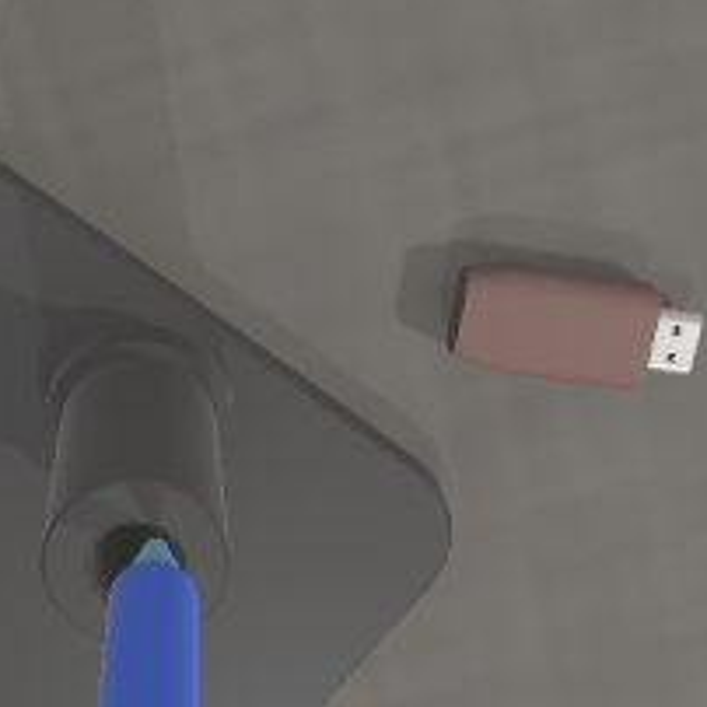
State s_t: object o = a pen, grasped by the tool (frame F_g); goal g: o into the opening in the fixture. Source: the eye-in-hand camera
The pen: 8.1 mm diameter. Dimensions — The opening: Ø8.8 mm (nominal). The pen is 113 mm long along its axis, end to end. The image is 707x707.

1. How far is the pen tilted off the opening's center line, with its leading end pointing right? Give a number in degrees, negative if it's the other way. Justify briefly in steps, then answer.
Leading end at (156, 534)
20 mm back along its center line: (151, 634)
If it were straight, that would be at (156, 634)
The difference has a component of 5.5 px left
At about 11.41 px/mm, that's 5.5 / 11.41 = 0.5 mm
Its rear end leans asin(0.5 / 20) = 1° that way, so its leading end points right
Answer: 1

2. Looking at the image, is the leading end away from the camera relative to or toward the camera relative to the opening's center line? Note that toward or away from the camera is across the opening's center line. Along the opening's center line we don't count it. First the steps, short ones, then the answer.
Leading end at (156, 534), opening at (135, 566)
Gap along the axis ≈ 0.2 mm
Pushed straight in, it lands at (156, 534)
Its miss has a component of 32.4 px toward the camera
Scale that way ≈ 8.99 px/mm
Offset = 32.4 / 8.99 = 3.6 mm
Answer: Toward

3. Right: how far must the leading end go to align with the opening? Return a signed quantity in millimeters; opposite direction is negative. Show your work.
Leading end at (156, 534), opening at (135, 566)
Gap along the axis ≈ 0.2 mm
Pushed straight in, it lands at (156, 534)
Its miss has a component of 21.0 px right
Scale that way ≈ 10.05 px/mm
Offset = 21.0 / 10.05 = 2.1 mm
Answer: -2.1

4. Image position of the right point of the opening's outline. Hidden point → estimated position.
(179, 566)

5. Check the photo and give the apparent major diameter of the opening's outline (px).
88 px

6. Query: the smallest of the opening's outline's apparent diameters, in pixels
77 px

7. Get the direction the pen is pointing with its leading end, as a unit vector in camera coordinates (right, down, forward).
[0.01, -0.38, 0.93]

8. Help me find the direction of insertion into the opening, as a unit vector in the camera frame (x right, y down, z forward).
[-0.02, -0.38, 0.93]
